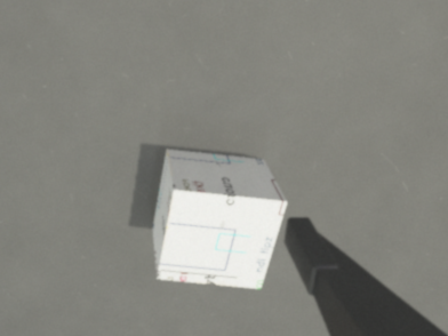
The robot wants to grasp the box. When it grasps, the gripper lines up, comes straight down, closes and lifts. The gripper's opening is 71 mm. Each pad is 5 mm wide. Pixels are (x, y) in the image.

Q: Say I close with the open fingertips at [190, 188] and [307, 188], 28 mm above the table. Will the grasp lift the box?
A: No.
